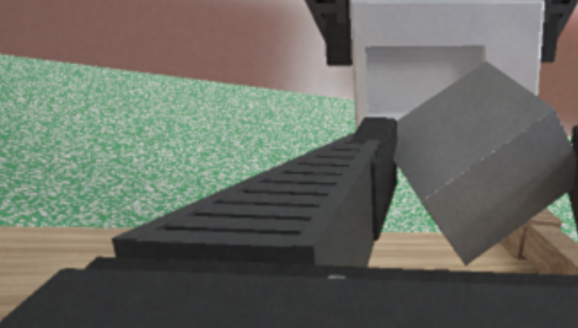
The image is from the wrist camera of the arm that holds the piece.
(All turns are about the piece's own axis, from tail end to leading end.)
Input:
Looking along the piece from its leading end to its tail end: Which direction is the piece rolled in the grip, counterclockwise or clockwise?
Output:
Clockwise
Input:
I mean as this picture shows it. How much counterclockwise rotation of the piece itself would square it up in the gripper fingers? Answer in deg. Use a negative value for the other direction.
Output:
-29.1
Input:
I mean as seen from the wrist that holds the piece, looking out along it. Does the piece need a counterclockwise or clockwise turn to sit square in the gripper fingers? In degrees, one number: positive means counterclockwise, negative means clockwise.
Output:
-29.1
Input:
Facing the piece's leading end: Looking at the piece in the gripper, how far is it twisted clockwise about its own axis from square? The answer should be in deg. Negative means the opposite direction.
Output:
29.1
